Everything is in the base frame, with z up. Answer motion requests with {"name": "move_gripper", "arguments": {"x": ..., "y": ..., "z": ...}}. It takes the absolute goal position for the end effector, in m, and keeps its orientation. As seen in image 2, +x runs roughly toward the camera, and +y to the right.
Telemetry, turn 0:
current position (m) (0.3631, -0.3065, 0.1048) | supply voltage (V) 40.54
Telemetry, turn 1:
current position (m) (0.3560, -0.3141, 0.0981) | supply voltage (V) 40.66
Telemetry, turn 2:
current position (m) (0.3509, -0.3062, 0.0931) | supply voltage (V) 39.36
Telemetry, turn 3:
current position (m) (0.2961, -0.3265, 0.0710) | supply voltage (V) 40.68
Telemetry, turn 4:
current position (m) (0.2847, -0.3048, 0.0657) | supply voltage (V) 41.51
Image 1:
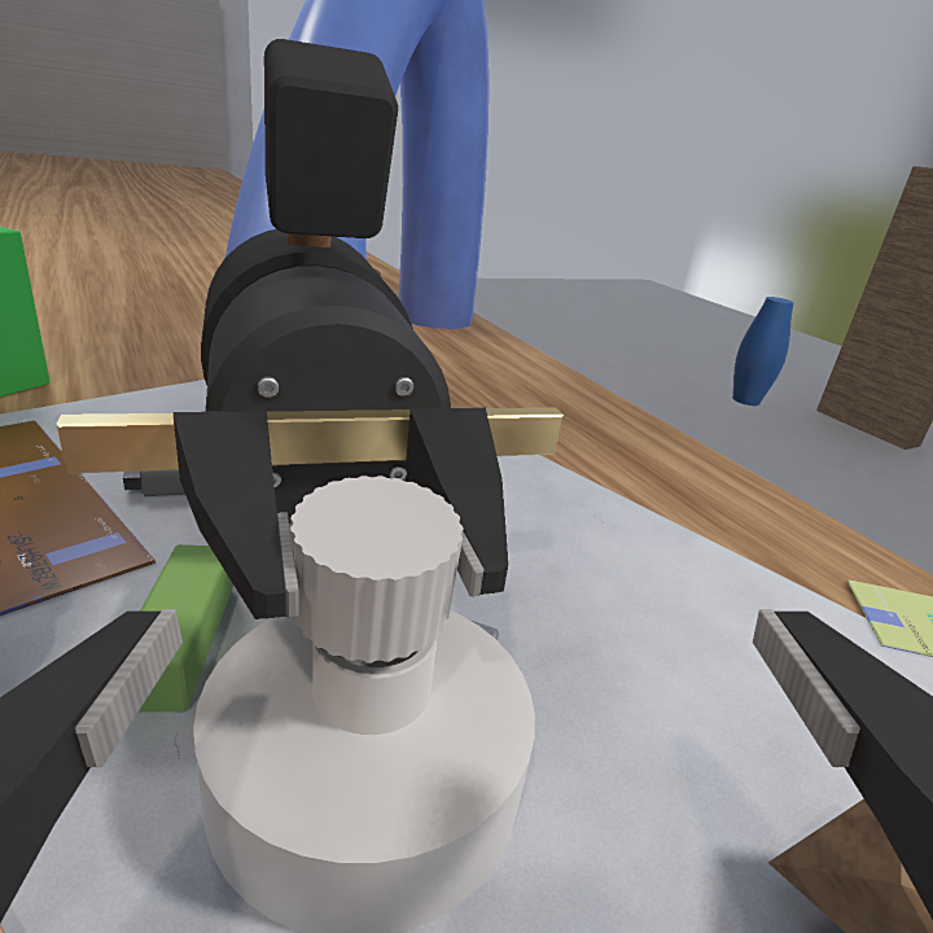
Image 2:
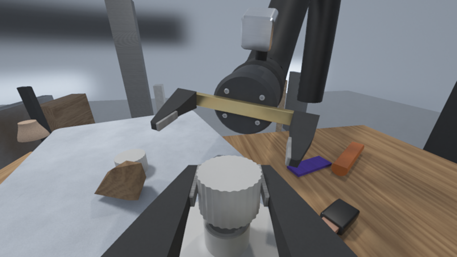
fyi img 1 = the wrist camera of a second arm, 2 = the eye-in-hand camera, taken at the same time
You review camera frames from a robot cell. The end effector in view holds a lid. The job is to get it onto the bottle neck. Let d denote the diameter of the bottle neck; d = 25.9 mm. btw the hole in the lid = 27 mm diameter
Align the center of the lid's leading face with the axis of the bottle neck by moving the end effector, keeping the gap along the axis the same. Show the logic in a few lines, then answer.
Now at (0.2847, -0.3048, 0.0657)
Move by (0.0007, -0.0013, 0.0000)
x: 0.2847 + 0.0007 = 0.2854
y: -0.3048 - 0.0013 = -0.3061
z: 0.0657 + 0.0000 = 0.0657
So: {"name": "move_gripper", "arguments": {"x": 0.2854, "y": -0.3061, "z": 0.0657}}
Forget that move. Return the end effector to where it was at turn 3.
{"name": "move_gripper", "arguments": {"x": 0.2961, "y": -0.3265, "z": 0.0710}}
